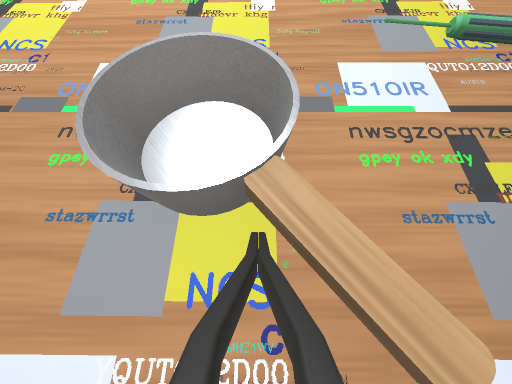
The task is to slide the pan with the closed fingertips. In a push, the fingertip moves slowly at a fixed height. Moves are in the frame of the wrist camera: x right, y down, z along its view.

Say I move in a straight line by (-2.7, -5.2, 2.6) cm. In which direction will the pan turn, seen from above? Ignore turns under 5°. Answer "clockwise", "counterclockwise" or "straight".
straight
